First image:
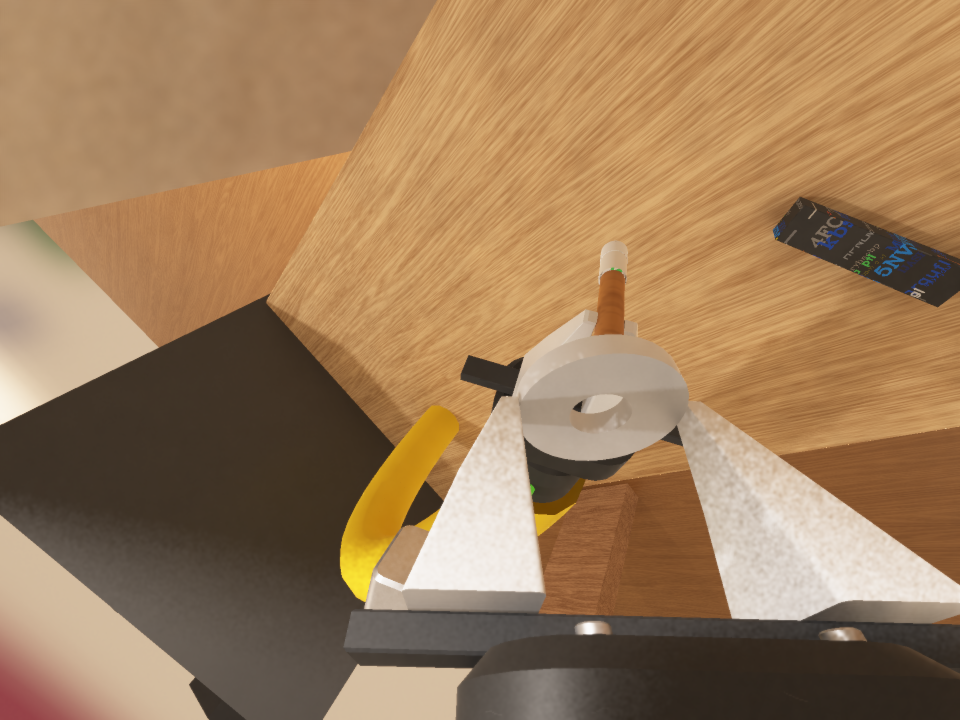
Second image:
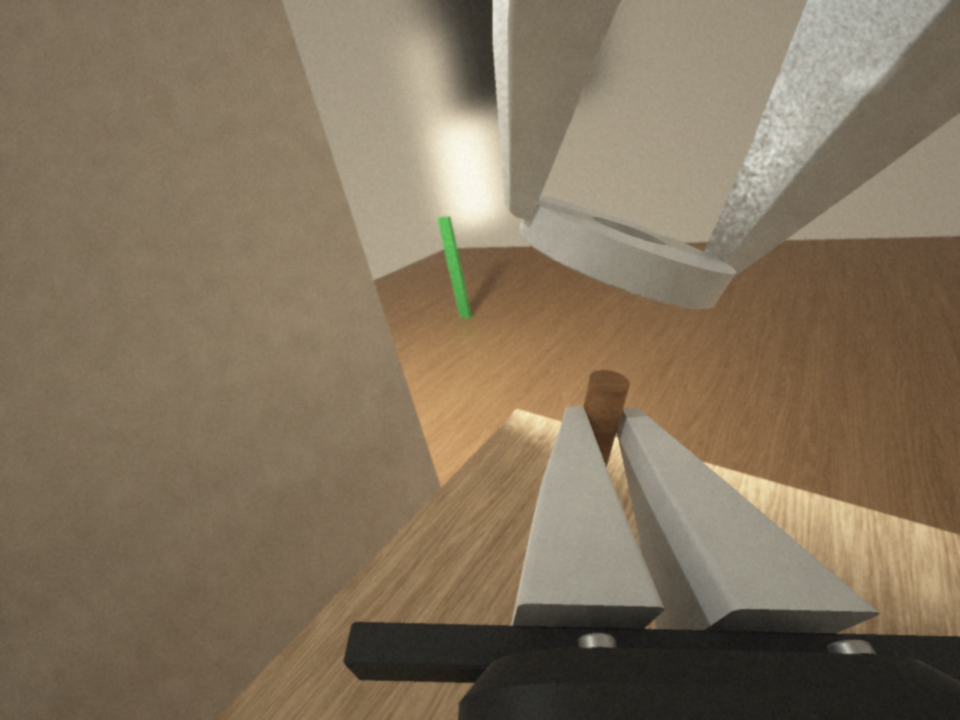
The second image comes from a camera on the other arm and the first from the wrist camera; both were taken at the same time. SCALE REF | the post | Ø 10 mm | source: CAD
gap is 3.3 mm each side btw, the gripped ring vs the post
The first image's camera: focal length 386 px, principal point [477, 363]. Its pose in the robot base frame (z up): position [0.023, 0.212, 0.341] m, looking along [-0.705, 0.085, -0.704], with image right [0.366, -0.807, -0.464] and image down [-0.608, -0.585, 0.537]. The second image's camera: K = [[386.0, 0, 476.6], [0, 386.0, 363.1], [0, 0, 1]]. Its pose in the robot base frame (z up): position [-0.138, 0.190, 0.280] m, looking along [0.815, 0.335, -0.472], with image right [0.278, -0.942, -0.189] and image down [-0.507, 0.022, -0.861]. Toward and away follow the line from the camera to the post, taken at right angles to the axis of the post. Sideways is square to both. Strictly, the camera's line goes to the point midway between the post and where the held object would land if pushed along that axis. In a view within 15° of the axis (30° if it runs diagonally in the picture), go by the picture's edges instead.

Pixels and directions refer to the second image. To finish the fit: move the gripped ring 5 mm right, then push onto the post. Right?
Not yet. Swing the gripped ring's back end 14° left and 7° toward the camera, pivoting on its leading end. Then make that move, and guide it straight on.
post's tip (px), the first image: [608, 345]
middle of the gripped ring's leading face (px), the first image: [594, 394]
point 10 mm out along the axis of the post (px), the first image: [606, 363]
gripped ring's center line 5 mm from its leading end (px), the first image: [598, 408]
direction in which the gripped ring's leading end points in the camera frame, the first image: [0.02, -0.69, 0.73]
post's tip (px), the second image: [609, 380]
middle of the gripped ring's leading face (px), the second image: [613, 262]
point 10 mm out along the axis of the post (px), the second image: [617, 346]
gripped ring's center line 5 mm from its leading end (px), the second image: [623, 240]
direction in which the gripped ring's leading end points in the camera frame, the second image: [-0.28, 0.82, 0.50]
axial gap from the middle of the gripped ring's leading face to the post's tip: 29 mm
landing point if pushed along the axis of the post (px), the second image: [590, 371]
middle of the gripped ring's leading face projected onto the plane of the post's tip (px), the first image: [600, 333]
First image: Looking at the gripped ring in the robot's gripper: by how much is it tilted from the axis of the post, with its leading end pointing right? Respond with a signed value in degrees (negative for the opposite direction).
-15
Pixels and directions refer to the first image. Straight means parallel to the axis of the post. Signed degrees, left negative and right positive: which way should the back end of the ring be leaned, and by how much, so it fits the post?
-15°
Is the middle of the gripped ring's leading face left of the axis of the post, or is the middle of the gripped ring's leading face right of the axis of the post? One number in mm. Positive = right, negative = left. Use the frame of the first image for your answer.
-3
